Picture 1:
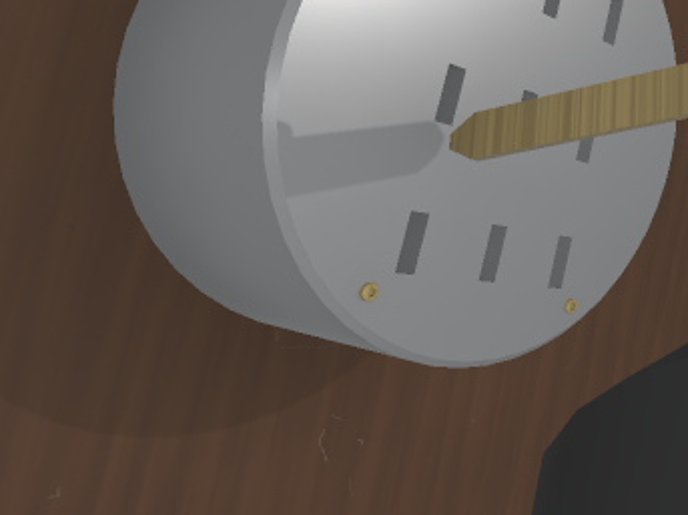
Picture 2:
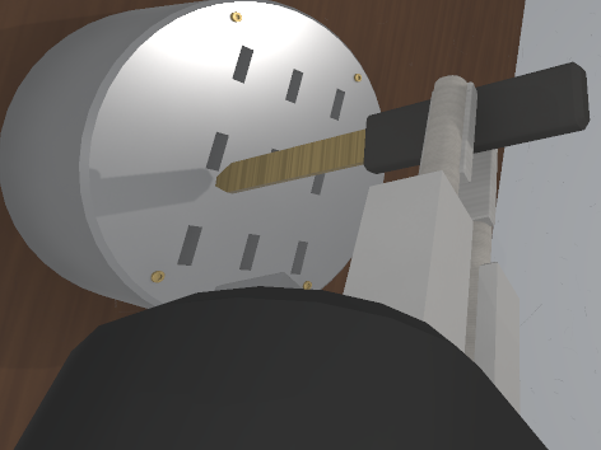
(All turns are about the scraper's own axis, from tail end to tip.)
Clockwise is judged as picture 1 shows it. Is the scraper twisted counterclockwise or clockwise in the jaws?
Counterclockwise

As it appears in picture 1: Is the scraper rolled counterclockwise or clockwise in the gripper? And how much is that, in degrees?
Counterclockwise, 26 degrees

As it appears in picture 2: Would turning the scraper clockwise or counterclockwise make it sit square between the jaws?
Clockwise
